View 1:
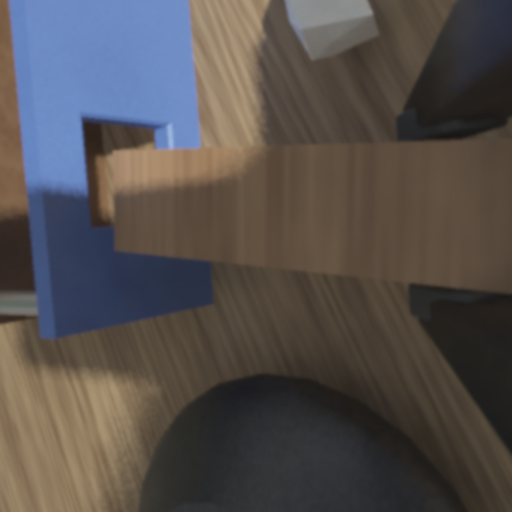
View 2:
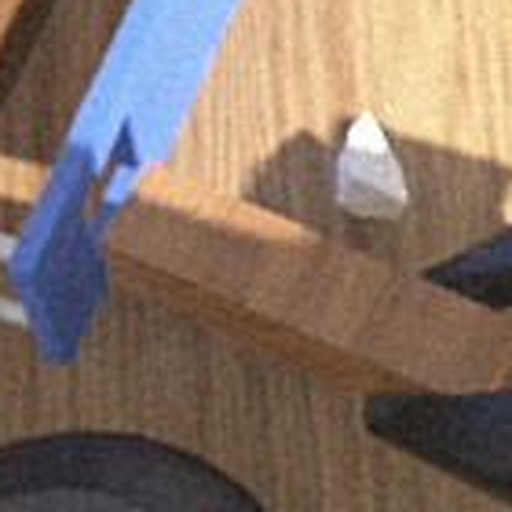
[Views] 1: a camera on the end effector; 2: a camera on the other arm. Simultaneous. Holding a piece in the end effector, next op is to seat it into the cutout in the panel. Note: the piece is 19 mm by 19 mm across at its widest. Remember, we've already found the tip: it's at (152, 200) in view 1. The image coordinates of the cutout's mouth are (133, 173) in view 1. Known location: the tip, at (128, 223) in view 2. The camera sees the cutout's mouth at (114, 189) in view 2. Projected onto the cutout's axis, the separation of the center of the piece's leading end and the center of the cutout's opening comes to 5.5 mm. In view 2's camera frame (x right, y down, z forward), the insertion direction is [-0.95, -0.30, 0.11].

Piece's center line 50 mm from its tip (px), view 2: (364, 327)
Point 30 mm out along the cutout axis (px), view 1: (241, 154)

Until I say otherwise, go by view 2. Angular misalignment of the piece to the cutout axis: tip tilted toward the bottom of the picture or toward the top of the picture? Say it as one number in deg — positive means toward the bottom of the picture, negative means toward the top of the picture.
-6

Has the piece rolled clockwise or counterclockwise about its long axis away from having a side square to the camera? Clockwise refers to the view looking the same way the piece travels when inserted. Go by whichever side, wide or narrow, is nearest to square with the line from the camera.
Clockwise
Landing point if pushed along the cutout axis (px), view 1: (135, 202)
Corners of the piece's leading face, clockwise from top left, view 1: (113, 150), (186, 155), (186, 243), (114, 250)
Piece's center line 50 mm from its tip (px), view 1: (371, 208)

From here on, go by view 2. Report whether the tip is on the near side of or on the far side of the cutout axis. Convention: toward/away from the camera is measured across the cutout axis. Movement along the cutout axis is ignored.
Near side
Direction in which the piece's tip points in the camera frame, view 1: [-0.84, -0.06, 0.54]
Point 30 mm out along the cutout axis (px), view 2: (260, 234)
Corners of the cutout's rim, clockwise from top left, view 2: (128, 113), (142, 171), (100, 262), (83, 208)

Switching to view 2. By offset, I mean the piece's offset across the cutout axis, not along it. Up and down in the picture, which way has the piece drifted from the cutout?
Down

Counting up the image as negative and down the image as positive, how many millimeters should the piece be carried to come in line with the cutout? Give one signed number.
-5.4 mm

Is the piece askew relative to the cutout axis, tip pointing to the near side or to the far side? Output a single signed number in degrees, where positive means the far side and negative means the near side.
+1

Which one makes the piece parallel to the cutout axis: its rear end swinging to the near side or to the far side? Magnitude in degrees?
Far side, 1 degree
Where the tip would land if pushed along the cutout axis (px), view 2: (101, 214)

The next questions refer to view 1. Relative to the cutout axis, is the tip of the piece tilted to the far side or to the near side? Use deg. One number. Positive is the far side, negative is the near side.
-1

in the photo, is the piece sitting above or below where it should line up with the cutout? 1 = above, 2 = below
2

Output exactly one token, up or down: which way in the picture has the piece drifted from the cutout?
down
